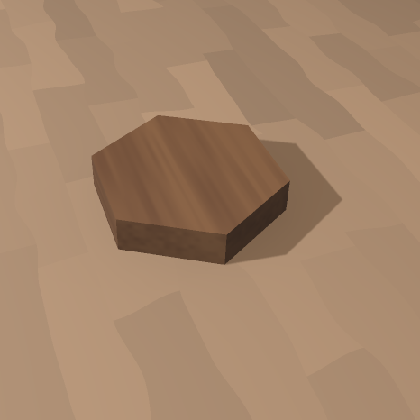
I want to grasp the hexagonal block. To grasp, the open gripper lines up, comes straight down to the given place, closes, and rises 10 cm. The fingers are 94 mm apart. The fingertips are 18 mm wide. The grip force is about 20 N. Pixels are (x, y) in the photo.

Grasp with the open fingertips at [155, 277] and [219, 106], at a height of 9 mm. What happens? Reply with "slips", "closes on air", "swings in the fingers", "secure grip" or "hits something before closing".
secure grip
